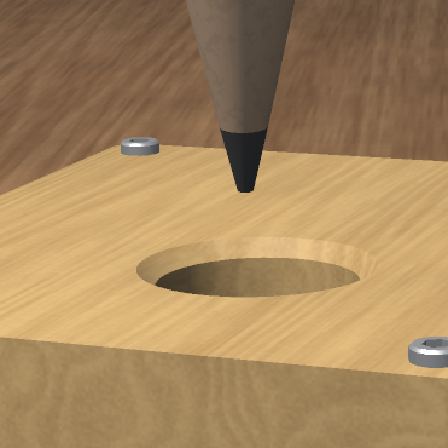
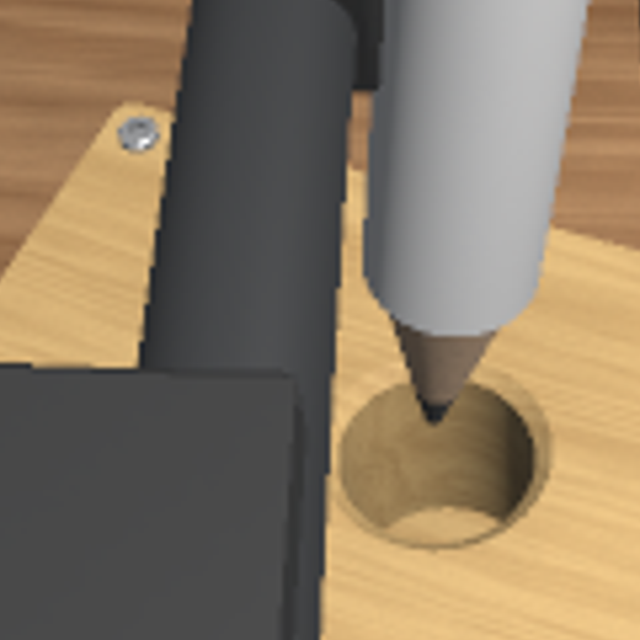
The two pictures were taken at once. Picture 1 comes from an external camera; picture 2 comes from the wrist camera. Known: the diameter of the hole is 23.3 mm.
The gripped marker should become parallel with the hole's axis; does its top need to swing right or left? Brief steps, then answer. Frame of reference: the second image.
Bottom at (433, 418)
50 mm back along its center line: (466, 133)
If it were straight, that would be at (410, 135)
The difference has a component of 56.0 px right
At about 10.75 px/mm, that's 56.0 / 10.75 = 5.2 mm
Its top leans asin(5.2 / 50) = 6° that way, so its bottom points left
Answer: Left
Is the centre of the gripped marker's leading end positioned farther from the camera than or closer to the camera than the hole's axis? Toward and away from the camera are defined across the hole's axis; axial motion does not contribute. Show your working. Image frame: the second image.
The second image: bottom at (433, 418), hole at (435, 449)
The first image: bottom at (245, 190), hole at (257, 265)
Let g be the gap along the axis, d the offset away from the second image's camera, and s the offset to the right in the second image
s ≈ 0.0 mm
In the second image it looks 3.5 mm out along the axis: 0.52 g + 0.86 d = 3.5
In the first image it looks 8.4 mm out along the axis: 0.97 g + 0.01 d - 0.25 s = 8.4
Solving: g = 8.7 mm, d = -1.2 mm
Answer: Closer
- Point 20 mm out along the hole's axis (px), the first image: (252, 88)
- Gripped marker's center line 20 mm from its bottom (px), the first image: (240, 12)
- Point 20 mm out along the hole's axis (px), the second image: (427, 356)
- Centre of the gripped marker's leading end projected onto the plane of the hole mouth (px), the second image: (436, 457)
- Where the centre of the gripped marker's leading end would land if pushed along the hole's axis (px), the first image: (247, 265)
